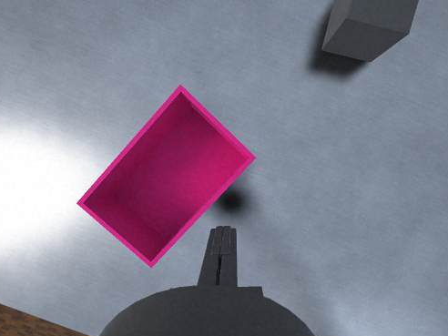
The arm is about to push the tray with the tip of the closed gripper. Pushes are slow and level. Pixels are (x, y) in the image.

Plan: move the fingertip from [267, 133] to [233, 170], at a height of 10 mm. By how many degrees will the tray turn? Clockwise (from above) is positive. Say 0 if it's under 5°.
15
